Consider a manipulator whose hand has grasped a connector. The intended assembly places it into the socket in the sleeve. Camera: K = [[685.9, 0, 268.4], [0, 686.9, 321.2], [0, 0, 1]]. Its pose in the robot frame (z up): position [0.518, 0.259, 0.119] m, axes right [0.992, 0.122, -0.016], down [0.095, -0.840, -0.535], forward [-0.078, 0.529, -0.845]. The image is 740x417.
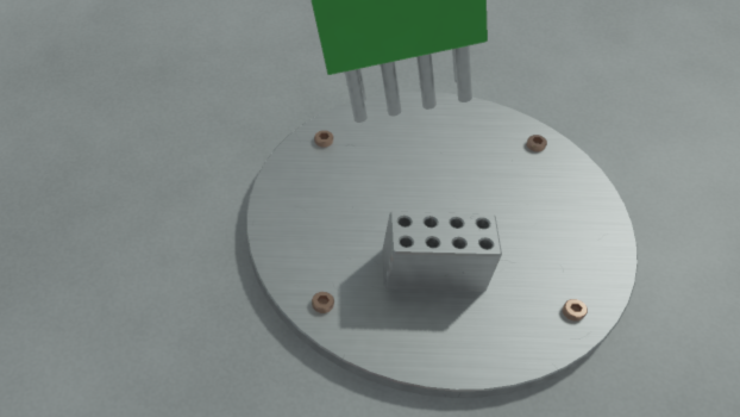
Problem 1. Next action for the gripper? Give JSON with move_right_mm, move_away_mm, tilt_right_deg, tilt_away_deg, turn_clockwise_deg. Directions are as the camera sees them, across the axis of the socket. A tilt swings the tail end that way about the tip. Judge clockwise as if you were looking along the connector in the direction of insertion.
{"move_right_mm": 11.0, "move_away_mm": 6.1, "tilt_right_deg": 16, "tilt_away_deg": -4, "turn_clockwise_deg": 0}

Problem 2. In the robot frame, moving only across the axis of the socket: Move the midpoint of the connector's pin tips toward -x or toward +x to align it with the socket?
+x

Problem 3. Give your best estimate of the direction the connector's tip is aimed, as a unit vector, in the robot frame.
[0.26, -0.11, -0.96]

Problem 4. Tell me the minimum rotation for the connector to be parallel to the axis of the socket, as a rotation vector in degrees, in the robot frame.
[6, 15, 0]

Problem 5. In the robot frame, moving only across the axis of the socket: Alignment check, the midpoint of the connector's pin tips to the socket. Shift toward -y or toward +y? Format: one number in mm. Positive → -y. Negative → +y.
-4.0

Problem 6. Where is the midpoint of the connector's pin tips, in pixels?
(410, 99)

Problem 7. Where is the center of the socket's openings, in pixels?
(444, 232)

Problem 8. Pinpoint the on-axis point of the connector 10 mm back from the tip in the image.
(402, 36)

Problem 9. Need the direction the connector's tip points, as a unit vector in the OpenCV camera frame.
[0.26, 0.63, 0.73]

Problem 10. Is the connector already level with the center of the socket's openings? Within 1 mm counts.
No

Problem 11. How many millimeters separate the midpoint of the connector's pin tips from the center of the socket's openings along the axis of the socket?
34.3 mm

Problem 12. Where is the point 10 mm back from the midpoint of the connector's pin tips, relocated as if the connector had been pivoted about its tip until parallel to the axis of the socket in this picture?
(422, 40)

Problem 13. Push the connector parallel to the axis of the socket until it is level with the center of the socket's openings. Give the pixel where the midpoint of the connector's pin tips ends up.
(382, 243)

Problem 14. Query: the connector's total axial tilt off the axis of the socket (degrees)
17 deg
